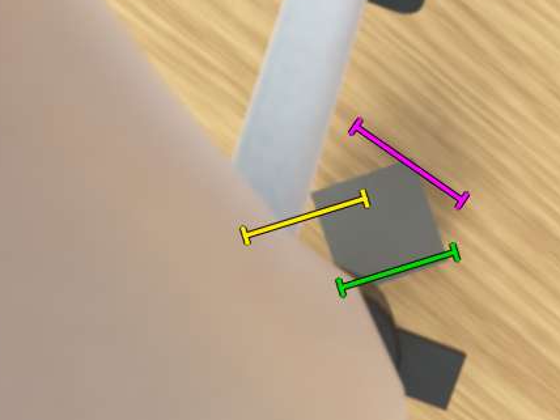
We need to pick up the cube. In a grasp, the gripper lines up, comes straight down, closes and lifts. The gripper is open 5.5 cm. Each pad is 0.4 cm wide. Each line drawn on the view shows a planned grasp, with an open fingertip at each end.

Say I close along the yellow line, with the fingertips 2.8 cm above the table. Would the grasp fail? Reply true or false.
true
